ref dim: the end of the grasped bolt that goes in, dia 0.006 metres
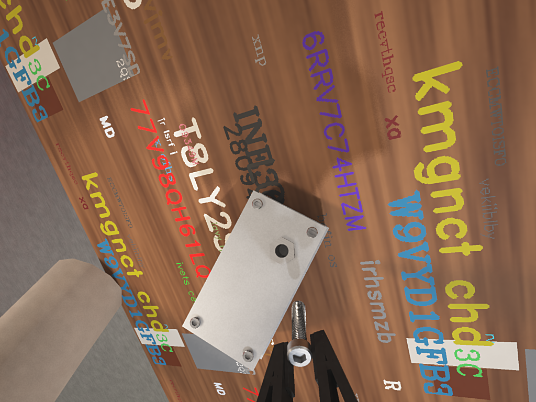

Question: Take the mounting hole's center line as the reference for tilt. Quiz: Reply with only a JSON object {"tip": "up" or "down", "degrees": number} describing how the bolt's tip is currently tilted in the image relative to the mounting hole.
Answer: {"tip": "up", "degrees": 23}

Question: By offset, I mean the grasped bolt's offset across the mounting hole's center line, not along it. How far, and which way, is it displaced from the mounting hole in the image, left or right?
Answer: 8.6 mm right

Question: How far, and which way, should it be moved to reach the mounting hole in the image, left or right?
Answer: 8.6 mm left

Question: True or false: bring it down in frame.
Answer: False

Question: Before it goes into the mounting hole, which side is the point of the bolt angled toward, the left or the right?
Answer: It's angled toward the left.

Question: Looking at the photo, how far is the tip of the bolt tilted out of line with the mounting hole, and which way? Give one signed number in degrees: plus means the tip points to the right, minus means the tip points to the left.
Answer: -3°
